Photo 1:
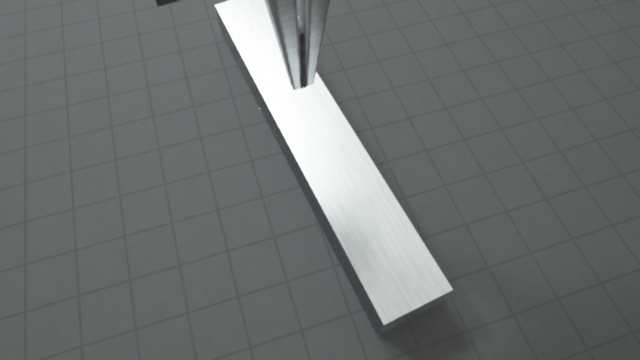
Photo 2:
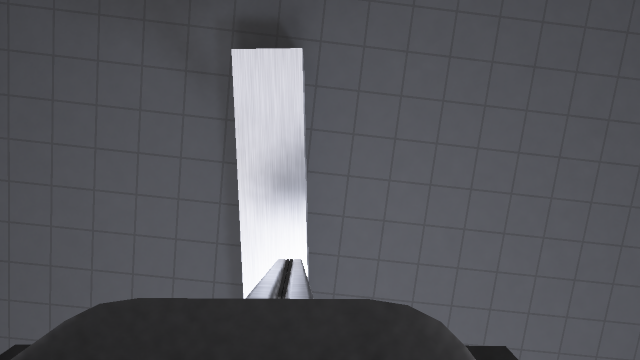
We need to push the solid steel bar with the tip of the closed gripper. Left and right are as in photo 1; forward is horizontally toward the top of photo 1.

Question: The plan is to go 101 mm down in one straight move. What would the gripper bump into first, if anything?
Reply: The solid steel bar
